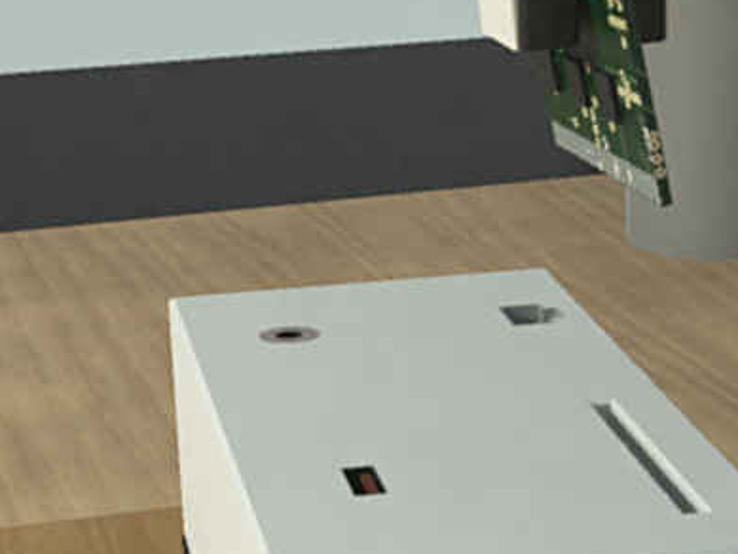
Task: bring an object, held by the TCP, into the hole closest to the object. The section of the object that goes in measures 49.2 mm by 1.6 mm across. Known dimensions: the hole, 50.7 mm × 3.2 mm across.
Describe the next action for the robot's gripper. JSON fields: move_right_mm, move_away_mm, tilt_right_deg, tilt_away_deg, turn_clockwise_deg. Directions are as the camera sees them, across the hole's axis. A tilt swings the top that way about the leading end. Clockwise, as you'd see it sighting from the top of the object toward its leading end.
{"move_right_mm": 4.7, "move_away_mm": 1.2, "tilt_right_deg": 11, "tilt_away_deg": 2, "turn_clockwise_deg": 3}

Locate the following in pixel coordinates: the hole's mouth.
[645, 452]

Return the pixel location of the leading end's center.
[610, 172]

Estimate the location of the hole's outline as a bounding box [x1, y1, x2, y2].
[591, 399, 707, 512]

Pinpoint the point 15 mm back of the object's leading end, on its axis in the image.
[589, 69]

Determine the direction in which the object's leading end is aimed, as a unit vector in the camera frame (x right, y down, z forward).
[0.19, 0.93, 0.32]

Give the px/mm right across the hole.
6.9

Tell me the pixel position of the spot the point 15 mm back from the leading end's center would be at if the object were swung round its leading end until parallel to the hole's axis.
[609, 66]
